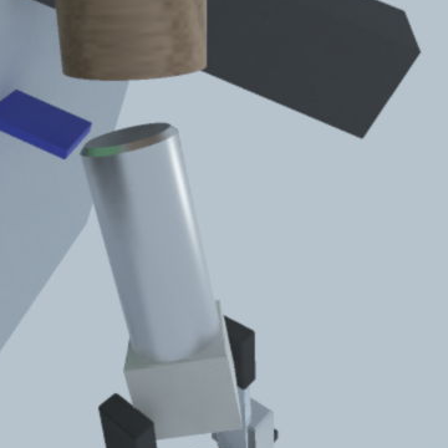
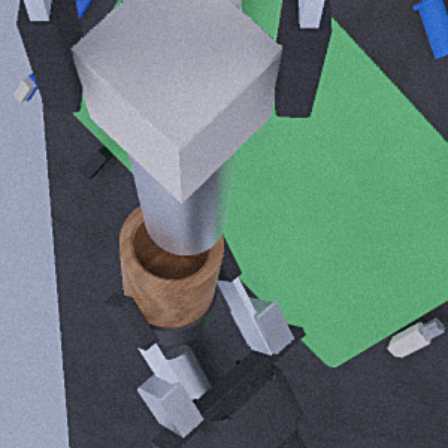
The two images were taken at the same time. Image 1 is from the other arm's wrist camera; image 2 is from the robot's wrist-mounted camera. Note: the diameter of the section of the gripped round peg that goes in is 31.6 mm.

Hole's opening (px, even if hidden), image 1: (134,67)
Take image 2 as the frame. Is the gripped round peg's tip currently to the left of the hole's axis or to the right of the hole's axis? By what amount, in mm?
4.6 mm right
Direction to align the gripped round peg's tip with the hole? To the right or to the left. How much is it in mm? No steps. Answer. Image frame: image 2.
4.6 mm left
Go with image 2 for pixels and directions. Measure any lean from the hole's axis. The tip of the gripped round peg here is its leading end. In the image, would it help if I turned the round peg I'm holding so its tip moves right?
No
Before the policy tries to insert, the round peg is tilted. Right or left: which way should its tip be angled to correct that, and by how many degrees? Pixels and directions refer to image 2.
Left, 3 degrees
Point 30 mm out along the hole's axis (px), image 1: (139,160)
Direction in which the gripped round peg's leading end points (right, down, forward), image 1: [-0.22, -0.94, -0.26]
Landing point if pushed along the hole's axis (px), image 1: (123,69)
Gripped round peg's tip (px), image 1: (127,134)
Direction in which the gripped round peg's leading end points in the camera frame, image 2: [-0.02, 0.14, 0.99]
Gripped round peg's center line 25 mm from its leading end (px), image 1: (145,208)
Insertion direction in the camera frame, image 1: [-0.04, -0.93, -0.35]
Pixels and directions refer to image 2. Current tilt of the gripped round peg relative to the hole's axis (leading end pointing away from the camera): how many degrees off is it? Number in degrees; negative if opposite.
11
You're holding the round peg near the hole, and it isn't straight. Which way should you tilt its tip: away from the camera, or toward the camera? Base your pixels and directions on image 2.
toward
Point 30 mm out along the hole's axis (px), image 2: (174,202)
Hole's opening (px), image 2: (172,242)
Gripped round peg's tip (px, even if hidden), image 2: (185,217)
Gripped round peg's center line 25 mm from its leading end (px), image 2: (184,190)
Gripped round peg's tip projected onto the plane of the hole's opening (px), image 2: (183,243)
